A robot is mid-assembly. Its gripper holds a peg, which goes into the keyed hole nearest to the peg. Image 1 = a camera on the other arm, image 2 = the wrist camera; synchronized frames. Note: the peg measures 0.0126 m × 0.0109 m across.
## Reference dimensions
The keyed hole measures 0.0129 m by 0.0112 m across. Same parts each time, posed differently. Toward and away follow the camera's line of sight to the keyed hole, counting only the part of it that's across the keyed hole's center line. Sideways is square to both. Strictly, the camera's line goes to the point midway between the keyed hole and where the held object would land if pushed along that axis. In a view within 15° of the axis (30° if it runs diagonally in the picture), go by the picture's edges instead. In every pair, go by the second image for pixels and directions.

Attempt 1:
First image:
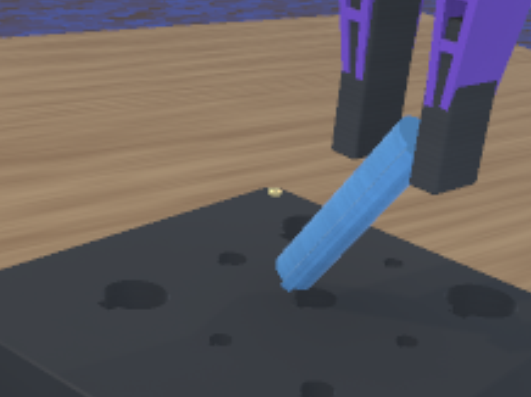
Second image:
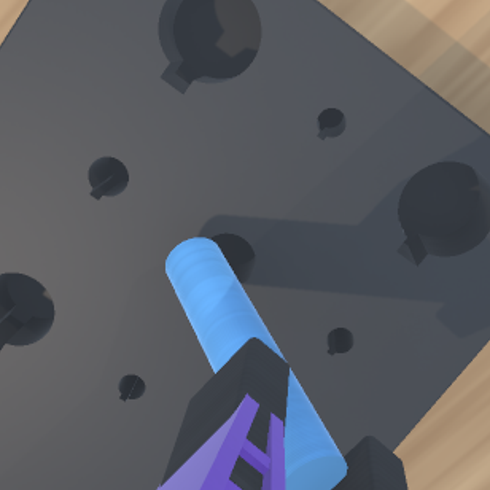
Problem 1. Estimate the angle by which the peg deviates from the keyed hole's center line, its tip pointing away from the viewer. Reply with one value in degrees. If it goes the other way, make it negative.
-9
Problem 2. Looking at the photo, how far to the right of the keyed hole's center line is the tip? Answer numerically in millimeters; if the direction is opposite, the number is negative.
-5.9
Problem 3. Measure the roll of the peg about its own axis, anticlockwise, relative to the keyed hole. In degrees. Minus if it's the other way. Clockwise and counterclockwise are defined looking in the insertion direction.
25
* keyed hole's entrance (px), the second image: x=227, y=260
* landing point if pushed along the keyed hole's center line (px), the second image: x=197, y=252
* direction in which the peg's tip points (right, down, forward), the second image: [-0.43, -0.54, 0.72]

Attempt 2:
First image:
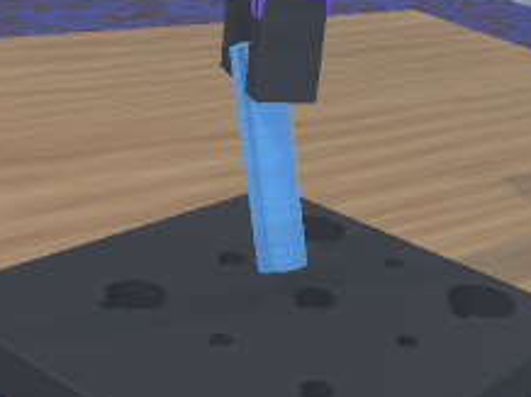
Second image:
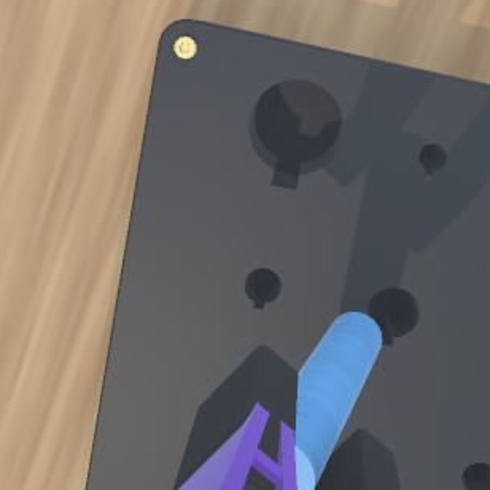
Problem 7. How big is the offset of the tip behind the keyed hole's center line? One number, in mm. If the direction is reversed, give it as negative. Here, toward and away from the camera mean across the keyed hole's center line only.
0.8
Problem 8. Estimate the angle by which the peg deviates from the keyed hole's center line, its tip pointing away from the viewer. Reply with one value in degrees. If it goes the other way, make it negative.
5
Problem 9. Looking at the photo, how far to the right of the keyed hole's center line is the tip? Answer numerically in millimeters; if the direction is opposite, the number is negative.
-8.6
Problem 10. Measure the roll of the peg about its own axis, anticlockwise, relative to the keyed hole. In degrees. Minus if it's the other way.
-10
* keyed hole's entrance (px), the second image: x=393, y=313
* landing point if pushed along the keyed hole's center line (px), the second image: x=353, y=323
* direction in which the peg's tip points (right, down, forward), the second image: [0.26, -0.20, 0.94]

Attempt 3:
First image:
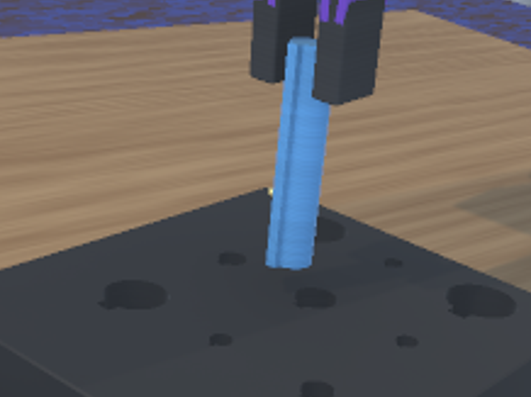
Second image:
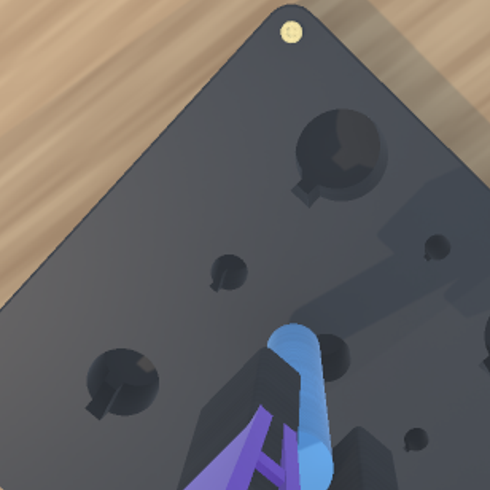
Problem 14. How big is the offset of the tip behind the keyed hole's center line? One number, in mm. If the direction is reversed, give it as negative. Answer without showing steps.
-5.3
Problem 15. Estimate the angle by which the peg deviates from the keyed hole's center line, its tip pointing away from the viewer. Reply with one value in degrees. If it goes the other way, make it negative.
4
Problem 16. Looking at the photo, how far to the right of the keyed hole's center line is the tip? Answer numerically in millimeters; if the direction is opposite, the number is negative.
-6.7
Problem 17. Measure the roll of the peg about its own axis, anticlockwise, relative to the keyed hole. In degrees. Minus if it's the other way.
-2
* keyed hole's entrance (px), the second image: x=325, y=358
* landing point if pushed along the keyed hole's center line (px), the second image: x=293, y=336
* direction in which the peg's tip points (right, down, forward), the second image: [-0.02, -0.13, 0.99]

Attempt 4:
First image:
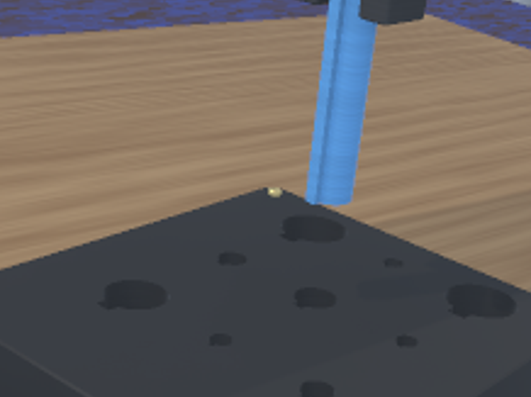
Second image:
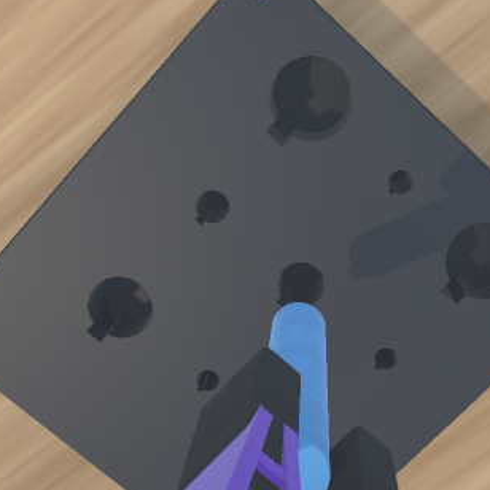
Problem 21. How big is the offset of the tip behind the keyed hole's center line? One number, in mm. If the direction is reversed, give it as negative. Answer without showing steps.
0.0
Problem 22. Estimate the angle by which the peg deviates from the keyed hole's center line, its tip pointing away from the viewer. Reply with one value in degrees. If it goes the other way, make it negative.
0
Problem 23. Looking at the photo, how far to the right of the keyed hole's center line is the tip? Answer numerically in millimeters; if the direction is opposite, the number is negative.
0.0
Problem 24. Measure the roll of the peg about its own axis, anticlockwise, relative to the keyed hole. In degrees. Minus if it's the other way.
0
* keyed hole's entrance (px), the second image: x=301, y=284
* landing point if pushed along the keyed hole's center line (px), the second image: x=301, y=284
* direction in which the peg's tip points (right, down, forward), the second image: [0.01, -0.23, 0.97]
